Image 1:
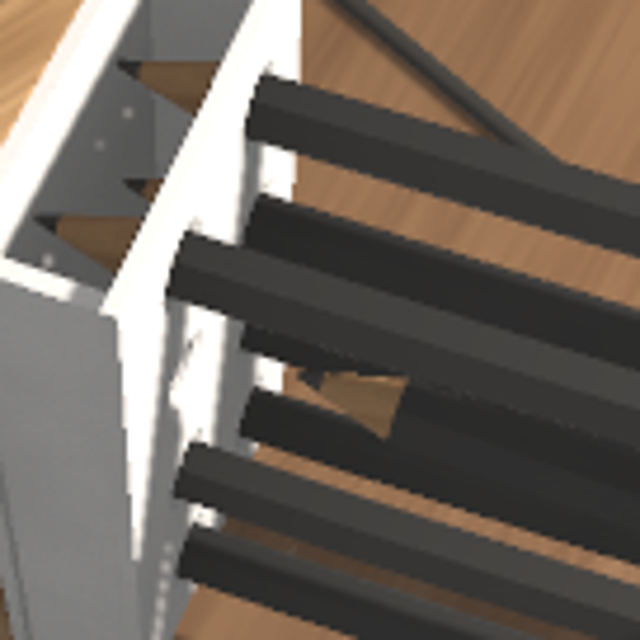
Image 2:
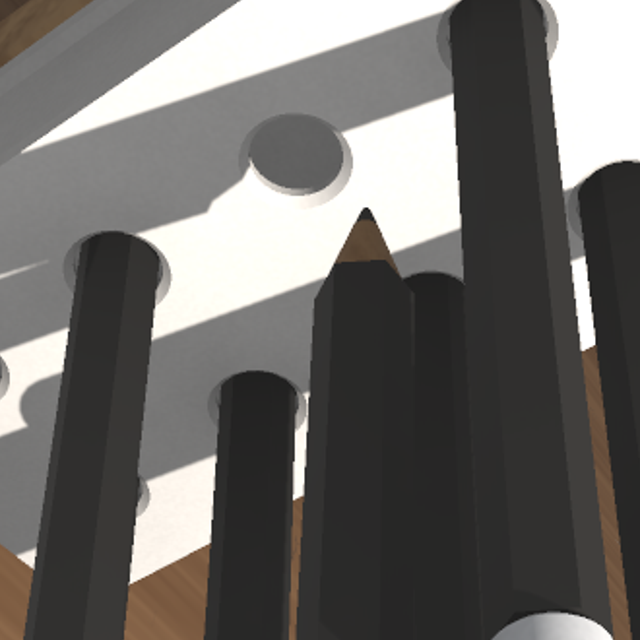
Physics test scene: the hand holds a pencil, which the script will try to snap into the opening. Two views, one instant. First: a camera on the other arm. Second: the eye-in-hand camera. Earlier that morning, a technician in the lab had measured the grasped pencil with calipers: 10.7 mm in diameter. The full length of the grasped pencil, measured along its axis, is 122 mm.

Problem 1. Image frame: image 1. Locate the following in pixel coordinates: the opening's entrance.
(185, 375)

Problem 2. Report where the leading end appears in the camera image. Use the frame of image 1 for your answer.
(298, 374)

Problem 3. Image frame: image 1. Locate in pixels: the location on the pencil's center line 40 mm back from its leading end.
(571, 471)

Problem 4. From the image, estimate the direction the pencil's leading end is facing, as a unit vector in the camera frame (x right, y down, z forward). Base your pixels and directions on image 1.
[-0.91, -0.31, 0.28]

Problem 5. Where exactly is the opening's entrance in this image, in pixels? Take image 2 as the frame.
(295, 162)

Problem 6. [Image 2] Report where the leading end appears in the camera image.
(366, 211)

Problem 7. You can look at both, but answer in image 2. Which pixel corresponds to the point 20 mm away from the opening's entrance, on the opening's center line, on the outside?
(292, 270)

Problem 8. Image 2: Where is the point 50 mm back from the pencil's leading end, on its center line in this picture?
(357, 532)

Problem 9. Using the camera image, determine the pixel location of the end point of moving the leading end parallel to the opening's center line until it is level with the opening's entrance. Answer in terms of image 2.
(365, 121)

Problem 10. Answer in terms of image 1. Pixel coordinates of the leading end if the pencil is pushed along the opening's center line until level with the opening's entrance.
(185, 337)

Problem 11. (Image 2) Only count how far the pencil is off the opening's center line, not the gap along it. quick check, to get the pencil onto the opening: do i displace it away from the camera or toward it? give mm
away from the camera, 6 mm

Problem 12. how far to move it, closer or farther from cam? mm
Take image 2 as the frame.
farther, 6 mm

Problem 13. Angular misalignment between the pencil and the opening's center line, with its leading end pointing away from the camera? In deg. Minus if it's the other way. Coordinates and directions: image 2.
2
